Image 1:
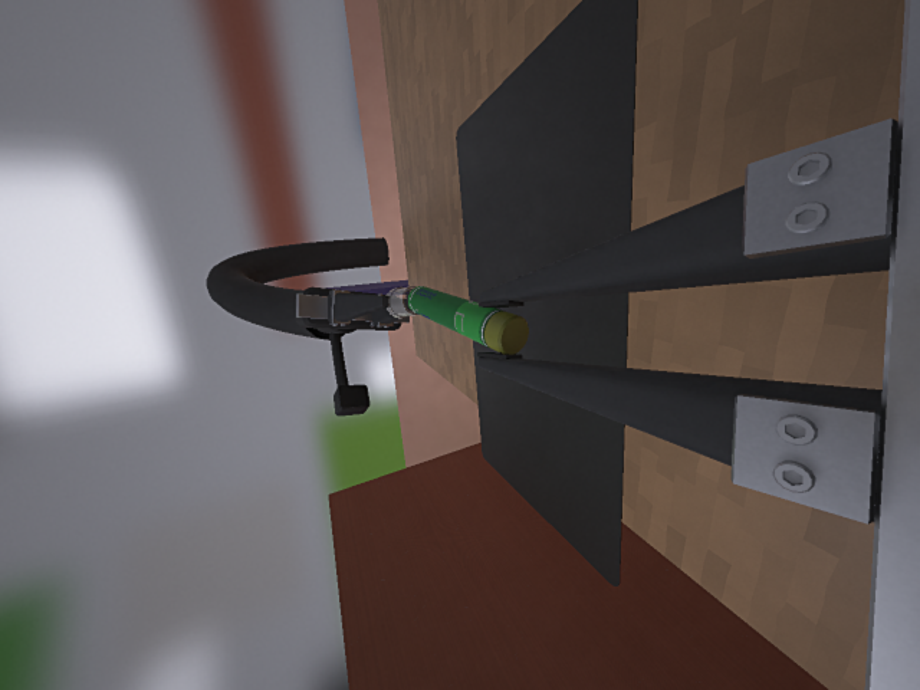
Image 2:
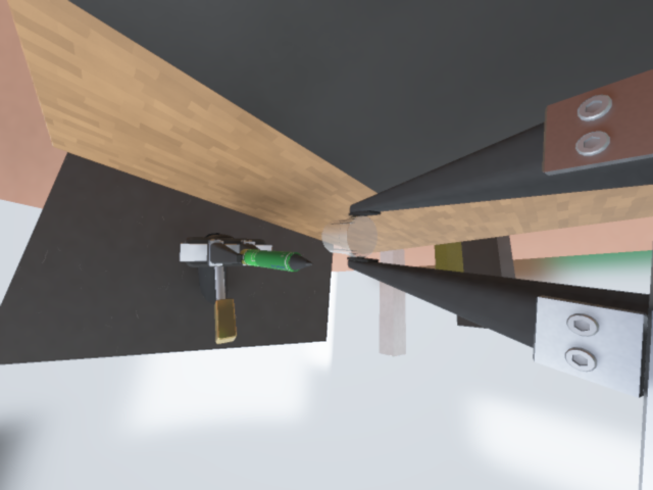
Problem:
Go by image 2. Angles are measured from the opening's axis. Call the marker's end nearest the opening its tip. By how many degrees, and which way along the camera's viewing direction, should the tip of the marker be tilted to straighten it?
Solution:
14.6° toward the camera
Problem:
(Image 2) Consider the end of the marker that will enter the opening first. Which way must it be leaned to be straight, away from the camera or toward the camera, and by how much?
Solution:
Toward the camera, 14.6°
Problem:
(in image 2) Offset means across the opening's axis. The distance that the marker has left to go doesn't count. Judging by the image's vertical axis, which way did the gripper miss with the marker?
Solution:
Down
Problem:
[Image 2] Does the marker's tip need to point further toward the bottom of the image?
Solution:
Yes
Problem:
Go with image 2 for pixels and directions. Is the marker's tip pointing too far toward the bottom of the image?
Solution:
No
